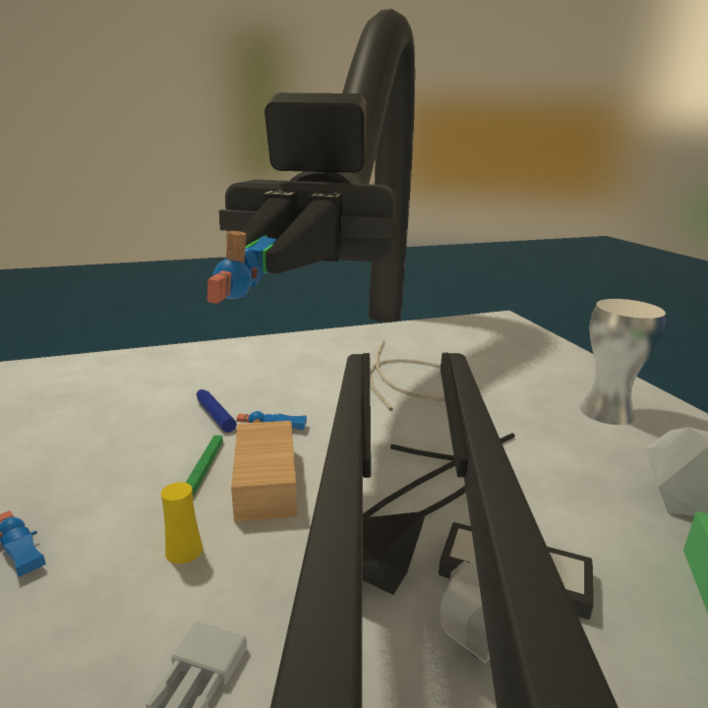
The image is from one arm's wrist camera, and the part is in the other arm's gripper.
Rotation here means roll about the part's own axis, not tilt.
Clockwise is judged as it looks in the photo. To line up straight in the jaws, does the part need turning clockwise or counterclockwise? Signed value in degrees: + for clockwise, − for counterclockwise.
-7
